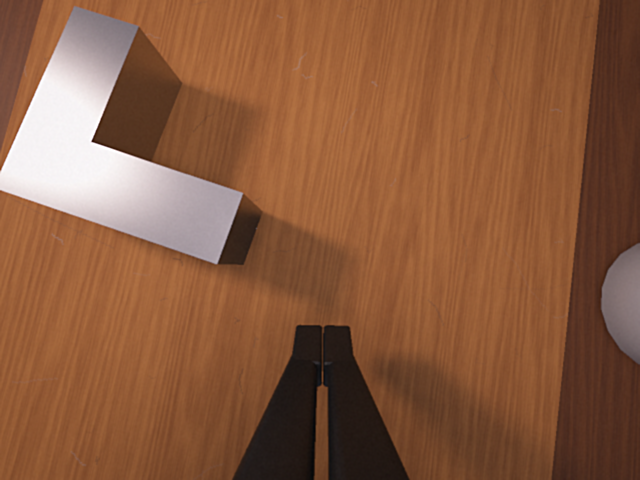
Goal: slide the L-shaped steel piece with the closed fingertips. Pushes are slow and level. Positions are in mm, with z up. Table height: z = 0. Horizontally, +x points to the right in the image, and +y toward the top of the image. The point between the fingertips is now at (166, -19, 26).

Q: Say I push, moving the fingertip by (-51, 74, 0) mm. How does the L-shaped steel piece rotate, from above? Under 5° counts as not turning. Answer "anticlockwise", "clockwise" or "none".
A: anticlockwise
